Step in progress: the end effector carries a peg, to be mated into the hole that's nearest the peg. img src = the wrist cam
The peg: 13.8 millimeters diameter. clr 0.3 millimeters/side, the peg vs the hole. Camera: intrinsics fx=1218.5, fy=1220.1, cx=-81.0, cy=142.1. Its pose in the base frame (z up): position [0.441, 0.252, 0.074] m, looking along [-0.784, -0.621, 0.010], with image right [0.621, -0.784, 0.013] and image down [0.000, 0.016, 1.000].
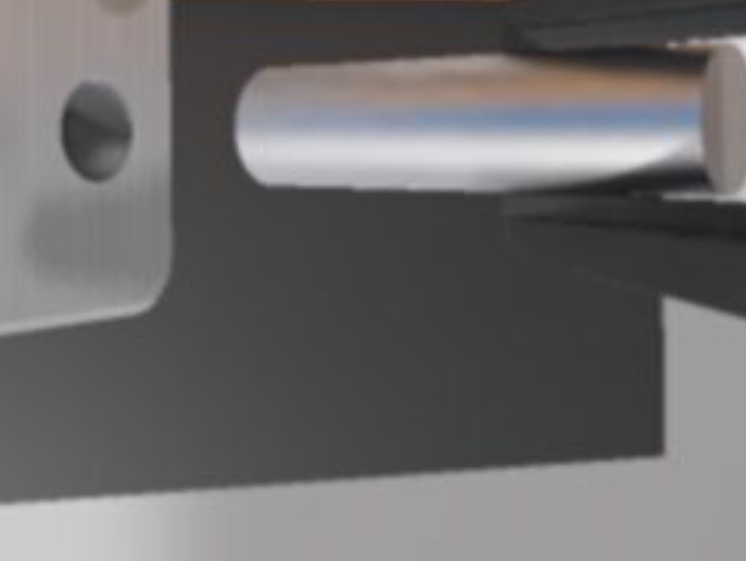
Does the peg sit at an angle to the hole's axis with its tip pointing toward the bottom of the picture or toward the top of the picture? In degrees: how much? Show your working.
Tip at (272, 126)
30 mm back along its center line: (527, 122)
If it were straight, that would be at (527, 123)
The difference has a component of 1.1 px toward the top of the picture
At about 10.05 px/mm, that's 1.1 / 10.05 = 0.1 mm
Its tail end leans asin(0.1 / 30) = 0° that way
=> 0°
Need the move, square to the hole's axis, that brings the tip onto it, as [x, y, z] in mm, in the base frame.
[0.0, 0.2, 0.2]
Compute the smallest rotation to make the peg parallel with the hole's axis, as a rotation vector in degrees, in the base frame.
[0, 0, 0]
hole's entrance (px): (97, 130)
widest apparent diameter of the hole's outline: 104 px
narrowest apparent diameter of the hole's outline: 72 px
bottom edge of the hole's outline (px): (98, 182)
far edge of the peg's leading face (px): (306, 126)
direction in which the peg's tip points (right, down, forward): [-0.62, 0.00, 0.78]
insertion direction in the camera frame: [-0.62, 0.00, 0.78]
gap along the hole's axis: 28.1 mm
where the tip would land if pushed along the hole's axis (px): (98, 128)
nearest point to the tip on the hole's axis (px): (271, 128)
